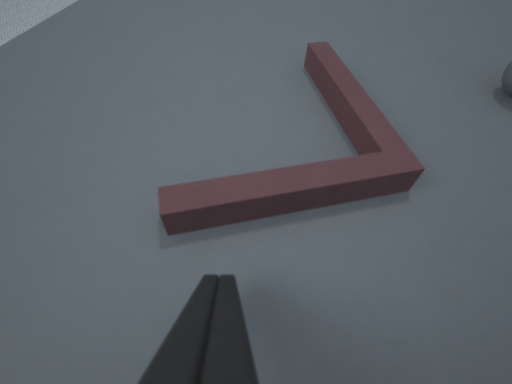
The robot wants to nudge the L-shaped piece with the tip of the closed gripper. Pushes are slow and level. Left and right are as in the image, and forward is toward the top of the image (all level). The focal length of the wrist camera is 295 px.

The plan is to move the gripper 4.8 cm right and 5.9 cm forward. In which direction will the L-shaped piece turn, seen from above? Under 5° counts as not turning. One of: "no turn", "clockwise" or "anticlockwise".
no turn

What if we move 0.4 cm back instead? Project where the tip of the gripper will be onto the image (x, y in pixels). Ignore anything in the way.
(218, 300)
